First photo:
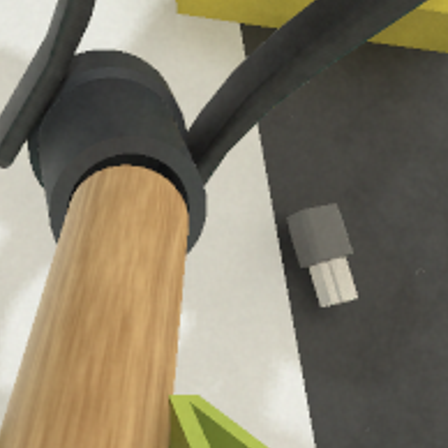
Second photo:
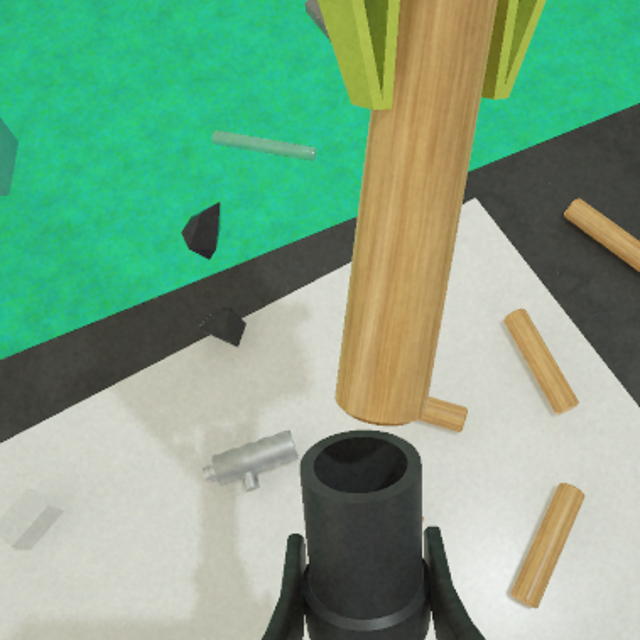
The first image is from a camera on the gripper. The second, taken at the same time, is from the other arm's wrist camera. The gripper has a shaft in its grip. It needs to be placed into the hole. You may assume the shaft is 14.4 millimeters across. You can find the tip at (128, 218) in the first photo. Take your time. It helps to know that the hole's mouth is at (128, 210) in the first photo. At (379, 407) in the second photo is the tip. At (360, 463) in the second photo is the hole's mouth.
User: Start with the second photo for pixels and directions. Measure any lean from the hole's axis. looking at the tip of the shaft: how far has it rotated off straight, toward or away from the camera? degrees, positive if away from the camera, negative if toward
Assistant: -6°
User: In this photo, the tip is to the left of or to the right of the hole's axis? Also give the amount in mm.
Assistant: 3.5 mm right
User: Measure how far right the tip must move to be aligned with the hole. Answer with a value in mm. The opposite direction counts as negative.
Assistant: -3.5
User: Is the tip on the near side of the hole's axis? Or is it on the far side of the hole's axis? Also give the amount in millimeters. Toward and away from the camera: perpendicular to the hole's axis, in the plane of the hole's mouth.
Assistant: 2.9 mm to the near side
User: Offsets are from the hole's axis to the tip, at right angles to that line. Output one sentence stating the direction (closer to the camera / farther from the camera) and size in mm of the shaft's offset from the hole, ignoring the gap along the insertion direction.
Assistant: The shaft is 2.9 mm closer to the camera.
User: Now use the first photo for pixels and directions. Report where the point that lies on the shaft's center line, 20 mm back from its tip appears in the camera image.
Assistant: (113, 292)
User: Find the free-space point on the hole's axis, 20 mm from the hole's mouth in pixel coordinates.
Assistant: (148, 277)
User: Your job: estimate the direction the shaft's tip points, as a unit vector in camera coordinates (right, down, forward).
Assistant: [0.17, -0.37, 0.91]
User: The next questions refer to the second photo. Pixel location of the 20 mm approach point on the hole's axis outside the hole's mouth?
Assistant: (355, 357)
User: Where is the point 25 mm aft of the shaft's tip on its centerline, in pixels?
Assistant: (403, 251)
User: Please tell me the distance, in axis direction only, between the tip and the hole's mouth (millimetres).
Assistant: 12.5
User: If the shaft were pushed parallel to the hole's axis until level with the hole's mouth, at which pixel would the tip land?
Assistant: (381, 473)
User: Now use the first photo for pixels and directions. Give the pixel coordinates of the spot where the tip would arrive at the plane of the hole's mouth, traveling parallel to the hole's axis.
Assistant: (116, 180)
